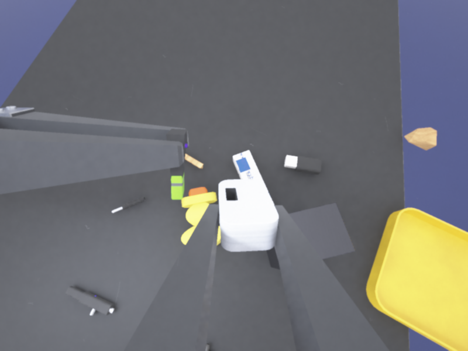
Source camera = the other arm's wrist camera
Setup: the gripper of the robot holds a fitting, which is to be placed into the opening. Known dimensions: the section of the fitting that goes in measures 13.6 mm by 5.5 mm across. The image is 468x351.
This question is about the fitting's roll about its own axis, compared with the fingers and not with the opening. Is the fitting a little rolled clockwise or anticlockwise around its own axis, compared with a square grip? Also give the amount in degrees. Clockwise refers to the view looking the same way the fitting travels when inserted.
2° anticlockwise

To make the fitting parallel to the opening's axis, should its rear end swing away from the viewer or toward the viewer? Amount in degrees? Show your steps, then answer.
If it were straight, the fitting would be seen about 61° from end-on
It's seen about 67° from end-on
Its rear end leans 67 - 61 = 6° away from the viewer, so its tip points toward the viewer
So: 6° toward

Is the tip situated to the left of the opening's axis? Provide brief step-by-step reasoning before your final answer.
Tip at (178, 194), opening at (231, 193)
Gap along the axis ≈ 1.3 mm
Pushed straight in, it lands at (178, 196)
Its miss has a component of 52.8 px to the left
Scale that way ≈ 1.84 px/mm
Offset = 52.8 / 1.84 = 28.7 mm
So: Yes

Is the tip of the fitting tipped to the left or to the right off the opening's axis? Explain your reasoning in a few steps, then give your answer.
Tip at (178, 194)
30 mm back along its center line: (177, 138)
If it were straight, that would be at (172, 140)
The difference has a component of 4.1 px to the right
At about 2.09 px/mm, that's 4.1 / 2.09 = 2.0 mm
Its rear end leans asin(2.0 / 30) = 4° that way, so its tip points to the left
So: Left

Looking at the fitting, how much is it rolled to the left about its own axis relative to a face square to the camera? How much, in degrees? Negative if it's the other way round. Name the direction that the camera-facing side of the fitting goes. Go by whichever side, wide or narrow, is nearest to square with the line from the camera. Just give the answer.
6

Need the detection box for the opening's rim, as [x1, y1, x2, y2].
[225, 187, 237, 200]

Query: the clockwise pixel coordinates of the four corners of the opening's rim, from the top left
(225, 188), (235, 187), (237, 200), (226, 200)

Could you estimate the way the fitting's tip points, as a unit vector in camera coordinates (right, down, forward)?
[-0.06, 0.95, 0.30]

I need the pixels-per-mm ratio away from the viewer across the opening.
0.9

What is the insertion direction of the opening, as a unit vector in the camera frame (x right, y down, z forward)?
[-0.01, 0.91, 0.42]

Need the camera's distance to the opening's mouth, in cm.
12.5 cm

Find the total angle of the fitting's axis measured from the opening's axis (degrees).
8
